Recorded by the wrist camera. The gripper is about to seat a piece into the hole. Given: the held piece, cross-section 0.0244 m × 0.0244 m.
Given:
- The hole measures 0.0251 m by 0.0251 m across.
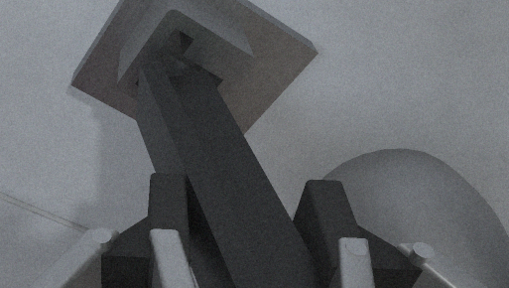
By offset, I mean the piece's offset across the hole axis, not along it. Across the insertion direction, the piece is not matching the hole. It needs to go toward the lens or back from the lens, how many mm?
Toward the lens, 1.9 mm.
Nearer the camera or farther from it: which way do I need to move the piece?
Nearer the camera.
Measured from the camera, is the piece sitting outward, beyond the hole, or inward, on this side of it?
Outward
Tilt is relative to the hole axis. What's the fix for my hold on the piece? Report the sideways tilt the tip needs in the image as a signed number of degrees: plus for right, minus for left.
14.2°
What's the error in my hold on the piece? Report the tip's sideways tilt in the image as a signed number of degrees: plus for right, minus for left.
-14.2°
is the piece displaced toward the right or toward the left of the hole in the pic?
toward the left
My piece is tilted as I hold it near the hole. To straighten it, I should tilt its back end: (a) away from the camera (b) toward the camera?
b
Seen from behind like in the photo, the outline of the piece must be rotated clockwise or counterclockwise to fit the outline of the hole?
clockwise
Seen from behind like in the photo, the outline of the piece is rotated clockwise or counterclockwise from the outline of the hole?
counterclockwise
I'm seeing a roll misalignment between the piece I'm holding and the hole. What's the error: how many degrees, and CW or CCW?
30.3° CCW
